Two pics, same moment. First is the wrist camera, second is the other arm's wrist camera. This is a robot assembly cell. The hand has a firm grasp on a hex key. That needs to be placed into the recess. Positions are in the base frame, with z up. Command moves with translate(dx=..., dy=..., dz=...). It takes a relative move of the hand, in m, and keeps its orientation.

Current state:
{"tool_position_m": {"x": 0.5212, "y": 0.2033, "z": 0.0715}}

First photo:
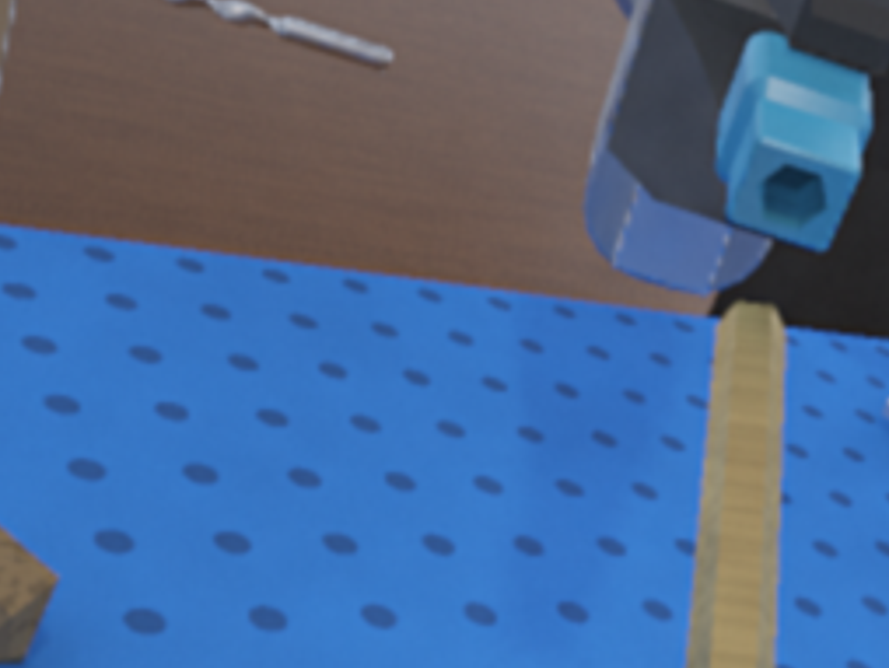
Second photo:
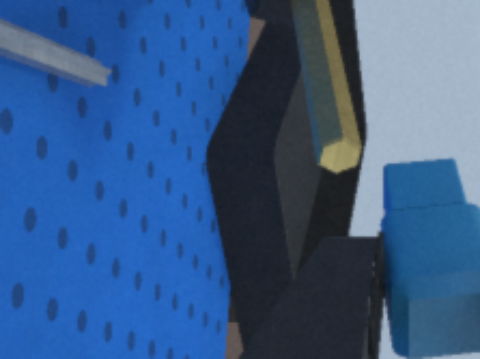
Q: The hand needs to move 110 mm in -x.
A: translate(dx=-0.1100, dy=0.0000, dz=0.0000)
